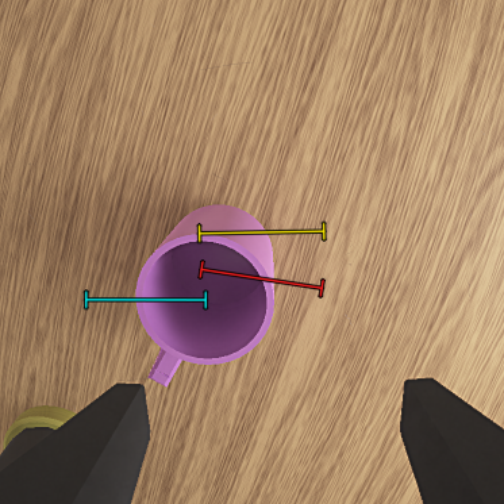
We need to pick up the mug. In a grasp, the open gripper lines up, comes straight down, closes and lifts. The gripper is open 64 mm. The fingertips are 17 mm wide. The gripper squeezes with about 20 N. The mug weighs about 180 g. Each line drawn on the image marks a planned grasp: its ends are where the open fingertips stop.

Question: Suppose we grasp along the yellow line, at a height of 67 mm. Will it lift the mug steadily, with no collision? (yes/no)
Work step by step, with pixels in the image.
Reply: Open fingertips: (199, 233) and (323, 231)
Way in: a finger hits the mug at (190, 241).
Answer: no
